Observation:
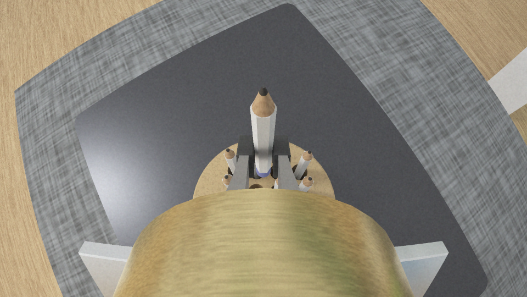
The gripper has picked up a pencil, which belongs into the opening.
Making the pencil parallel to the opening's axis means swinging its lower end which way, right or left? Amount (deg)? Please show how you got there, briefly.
Lower end at (263, 170)
50 mm back along its center line: (263, 148)
If it were straight, that would be at (263, 148)
The difference has a component of 0.0 px right
At about 1.98 px/mm, that's 0.0 / 1.98 = 0.0 mm
Its upper end leans asin(0.0 / 50) = 0° that way
=> 0 deg
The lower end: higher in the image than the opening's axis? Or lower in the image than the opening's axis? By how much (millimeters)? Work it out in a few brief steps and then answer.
Lower end at (263, 170), opening at (256, 192)
Gap along the axis ≈ 86.4 mm
Pushed straight in, it lands at (263, 191)
Its miss has a component of 0.6 px toward the top of the picture
Scale that way ≈ 1.04 px/mm
Offset = 0.6 / 1.04 = 0.6 mm
=> higher, 0.6 mm
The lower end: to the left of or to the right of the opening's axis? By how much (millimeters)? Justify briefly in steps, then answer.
Lower end at (263, 170), opening at (256, 192)
Gap along the axis ≈ 86.4 mm
Pushed straight in, it lands at (263, 191)
Its miss has a component of 7.1 px right
Scale that way ≈ 1.06 px/mm
Offset = 7.1 / 1.06 = 6.7 mm
=> right, 6.7 mm
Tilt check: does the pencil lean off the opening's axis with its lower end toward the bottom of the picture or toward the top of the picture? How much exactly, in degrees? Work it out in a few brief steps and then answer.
Lower end at (263, 170)
50 mm back along its center line: (263, 148)
If it were straight, that would be at (263, 148)
The difference has a component of 0.0 px toward the bottom of the picture
At about 1.89 px/mm, that's 0.0 / 1.89 = 0.0 mm
Its upper end leans asin(0.0 / 50) = 0° that way
=> 0 deg
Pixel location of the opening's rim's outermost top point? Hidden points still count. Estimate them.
(256, 183)
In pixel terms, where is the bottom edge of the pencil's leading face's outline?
(263, 176)
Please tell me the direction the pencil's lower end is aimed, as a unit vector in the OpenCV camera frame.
[0.00, 0.30, 0.95]
